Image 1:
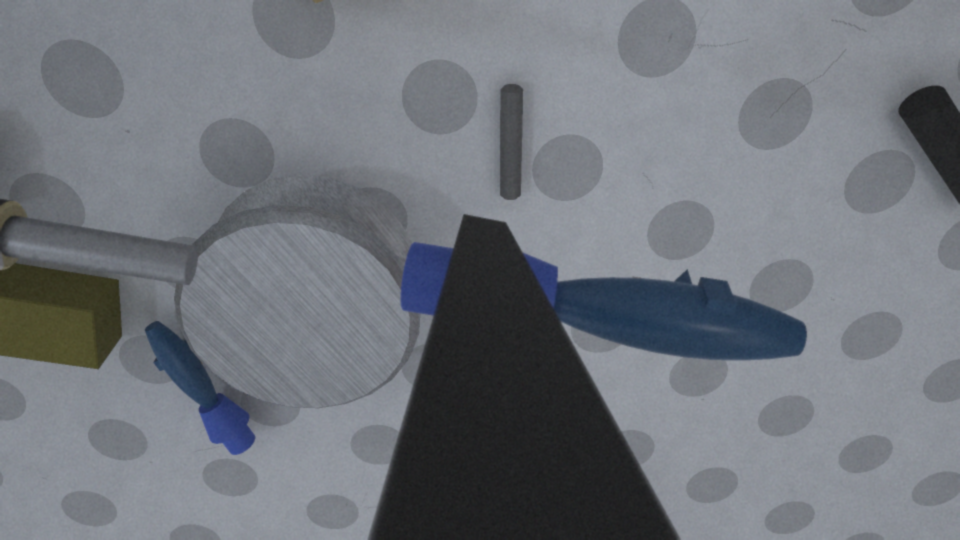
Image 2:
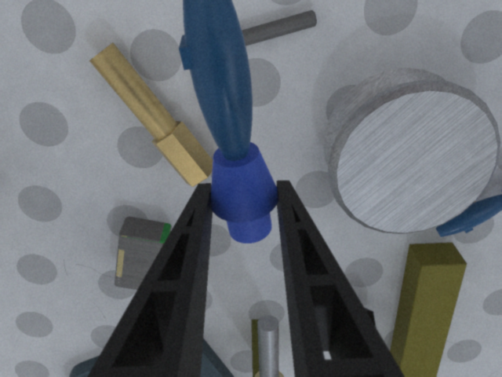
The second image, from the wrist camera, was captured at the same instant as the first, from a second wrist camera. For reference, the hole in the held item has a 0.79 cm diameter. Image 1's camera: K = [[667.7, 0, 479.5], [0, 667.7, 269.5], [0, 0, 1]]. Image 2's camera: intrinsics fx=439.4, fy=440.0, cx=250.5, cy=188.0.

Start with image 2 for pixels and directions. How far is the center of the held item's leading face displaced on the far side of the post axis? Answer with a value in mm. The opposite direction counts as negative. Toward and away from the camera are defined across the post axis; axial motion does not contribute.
1.2
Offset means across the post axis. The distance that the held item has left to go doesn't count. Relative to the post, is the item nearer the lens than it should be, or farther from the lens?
Farther
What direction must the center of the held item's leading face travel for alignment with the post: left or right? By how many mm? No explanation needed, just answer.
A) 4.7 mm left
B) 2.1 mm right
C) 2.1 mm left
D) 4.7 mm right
D
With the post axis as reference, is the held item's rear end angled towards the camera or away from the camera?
towards
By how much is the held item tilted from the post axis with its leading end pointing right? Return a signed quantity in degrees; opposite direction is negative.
6
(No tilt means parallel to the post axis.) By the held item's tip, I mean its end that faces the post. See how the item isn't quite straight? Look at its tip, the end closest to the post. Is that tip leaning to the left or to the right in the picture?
Right
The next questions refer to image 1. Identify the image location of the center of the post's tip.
[191, 265]
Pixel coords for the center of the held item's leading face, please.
[407, 276]
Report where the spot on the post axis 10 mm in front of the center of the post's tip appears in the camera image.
[247, 274]
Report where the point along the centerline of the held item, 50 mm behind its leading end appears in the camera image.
[673, 318]
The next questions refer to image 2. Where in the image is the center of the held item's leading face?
[250, 228]
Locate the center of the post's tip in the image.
[268, 323]
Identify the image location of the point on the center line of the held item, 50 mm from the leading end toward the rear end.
[220, 72]
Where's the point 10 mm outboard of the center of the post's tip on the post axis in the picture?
[267, 301]
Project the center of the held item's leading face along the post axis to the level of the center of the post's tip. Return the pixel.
[254, 320]
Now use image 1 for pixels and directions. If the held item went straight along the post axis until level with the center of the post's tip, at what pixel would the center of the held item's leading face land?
[193, 240]
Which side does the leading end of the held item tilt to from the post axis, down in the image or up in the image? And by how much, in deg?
0°
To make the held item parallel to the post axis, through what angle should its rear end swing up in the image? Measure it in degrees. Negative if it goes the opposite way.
0
